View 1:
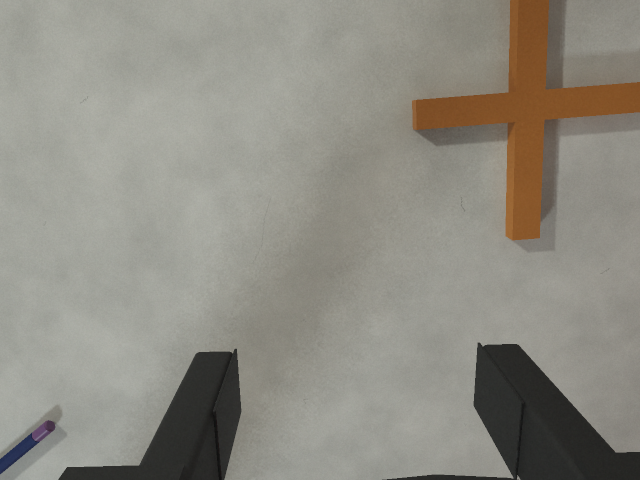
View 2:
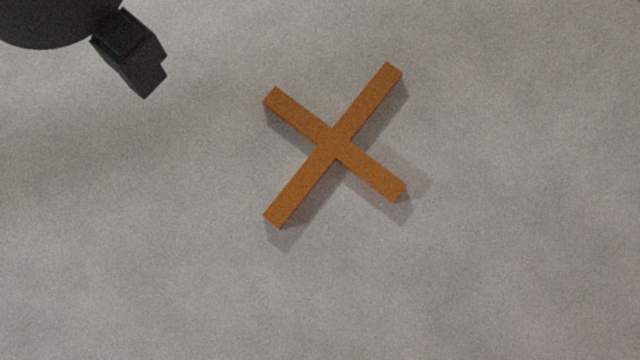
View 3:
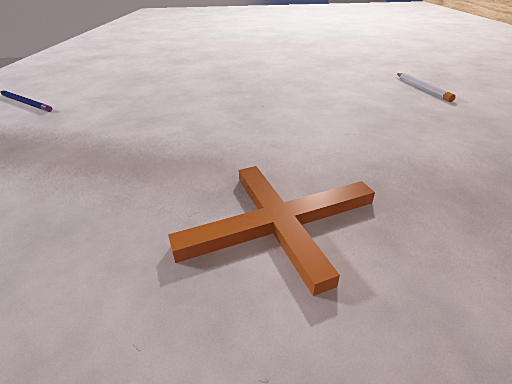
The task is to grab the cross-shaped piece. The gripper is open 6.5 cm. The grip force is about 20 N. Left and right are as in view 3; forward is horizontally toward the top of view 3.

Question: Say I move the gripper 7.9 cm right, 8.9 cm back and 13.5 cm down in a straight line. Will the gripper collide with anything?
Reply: No.
